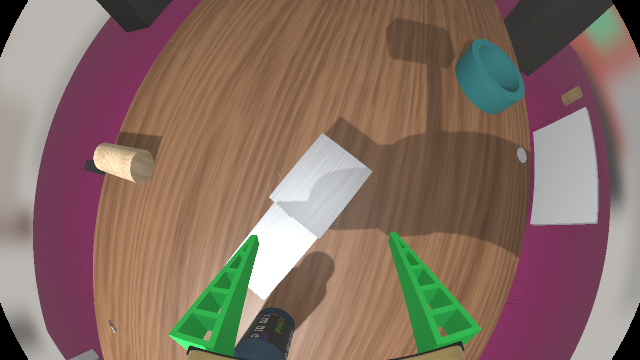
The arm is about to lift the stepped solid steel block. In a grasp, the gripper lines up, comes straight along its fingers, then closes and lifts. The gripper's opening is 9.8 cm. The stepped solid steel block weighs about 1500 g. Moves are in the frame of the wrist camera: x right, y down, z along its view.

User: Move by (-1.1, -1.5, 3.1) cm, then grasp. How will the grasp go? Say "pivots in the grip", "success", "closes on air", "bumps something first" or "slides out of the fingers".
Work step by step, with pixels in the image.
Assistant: Open fingertips: (255, 212) and (367, 211)
Their height above the table: 2.4 cm
Way in: clear.
The fingers overlap it by 2.4 cm from their tips.
They meet a corner or a slope.
That's too steep for friction to hold.
Answer: slides out of the fingers
